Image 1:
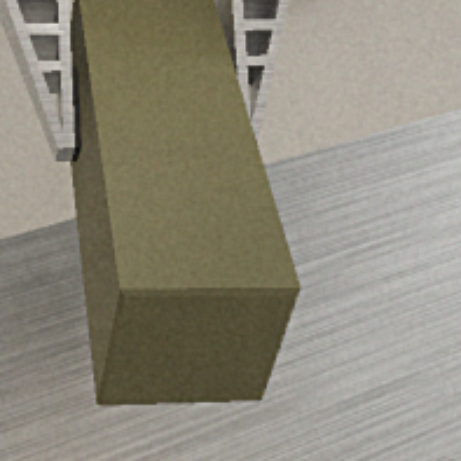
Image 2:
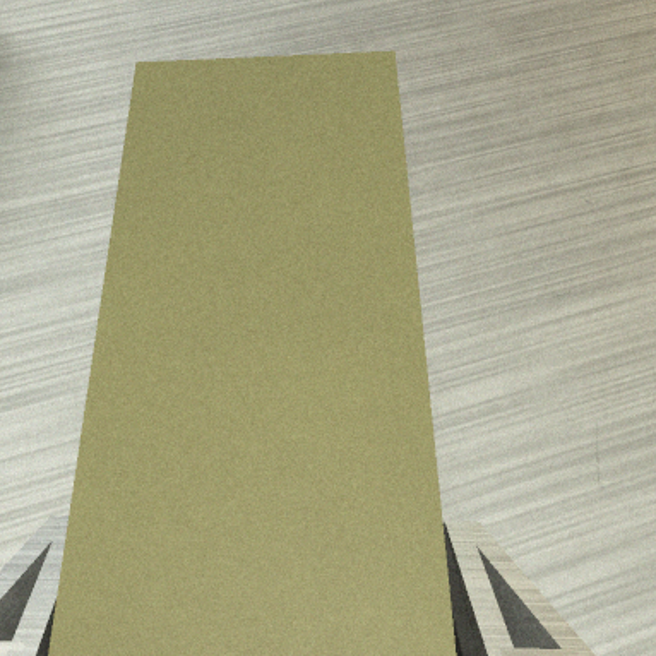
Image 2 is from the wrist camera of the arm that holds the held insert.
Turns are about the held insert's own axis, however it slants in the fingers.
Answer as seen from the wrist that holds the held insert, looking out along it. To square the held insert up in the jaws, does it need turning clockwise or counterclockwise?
clockwise
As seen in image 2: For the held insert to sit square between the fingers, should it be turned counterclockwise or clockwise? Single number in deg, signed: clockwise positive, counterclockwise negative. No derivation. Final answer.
5
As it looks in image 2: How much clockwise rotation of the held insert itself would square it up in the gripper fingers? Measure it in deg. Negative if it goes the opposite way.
5
